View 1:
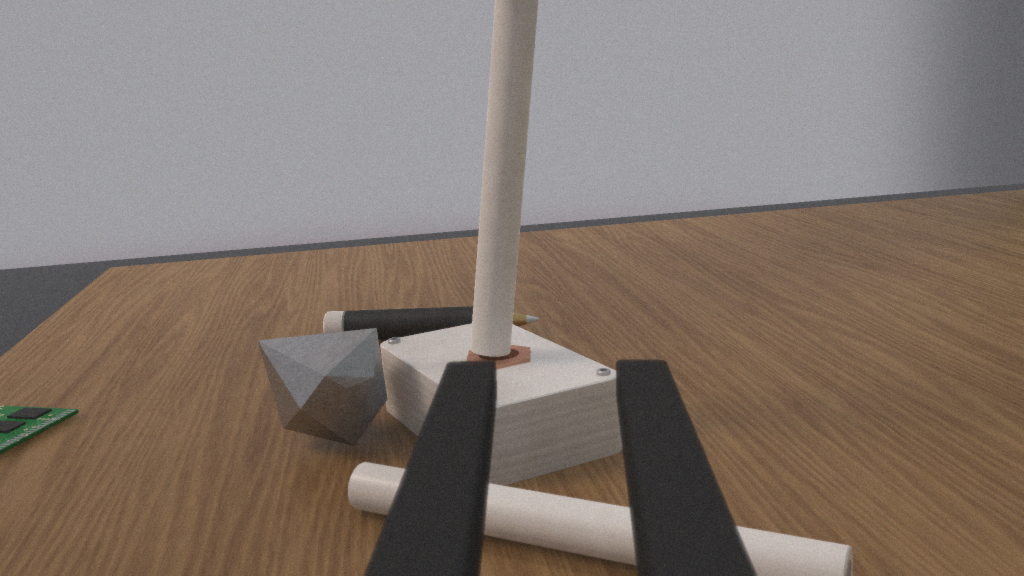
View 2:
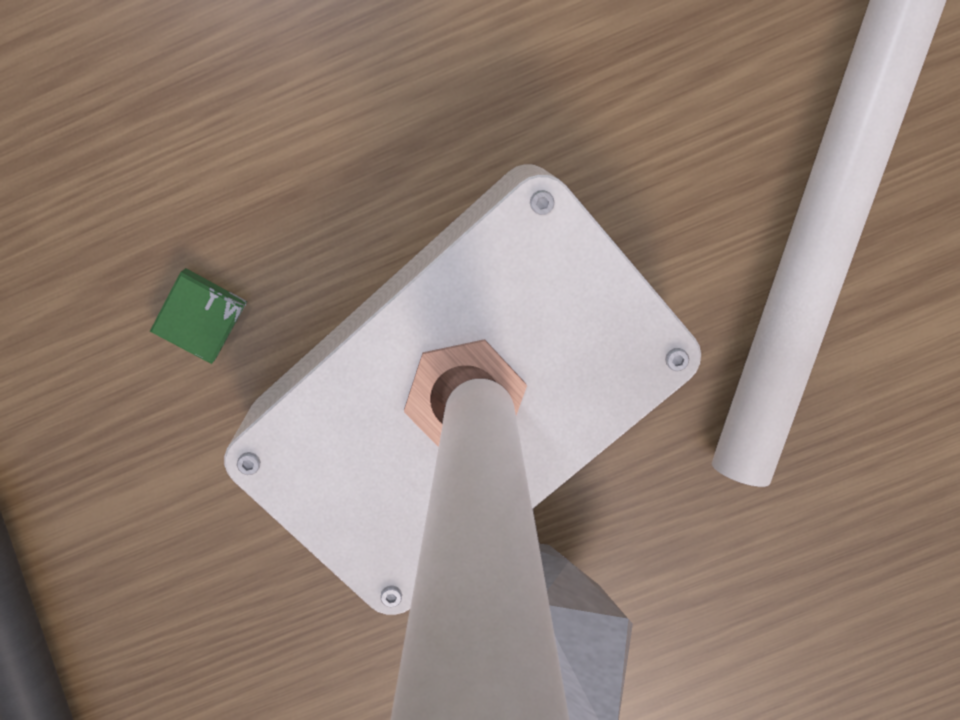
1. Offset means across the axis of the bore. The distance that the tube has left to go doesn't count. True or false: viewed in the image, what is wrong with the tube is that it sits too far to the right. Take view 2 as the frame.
True
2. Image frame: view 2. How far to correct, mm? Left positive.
3 mm
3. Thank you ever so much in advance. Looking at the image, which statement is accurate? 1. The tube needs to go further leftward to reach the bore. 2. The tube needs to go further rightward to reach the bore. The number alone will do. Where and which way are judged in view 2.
1
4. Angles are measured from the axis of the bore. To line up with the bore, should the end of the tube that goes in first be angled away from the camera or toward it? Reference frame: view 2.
toward
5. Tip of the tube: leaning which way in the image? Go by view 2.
Right
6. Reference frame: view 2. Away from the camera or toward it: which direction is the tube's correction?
Toward the camera.
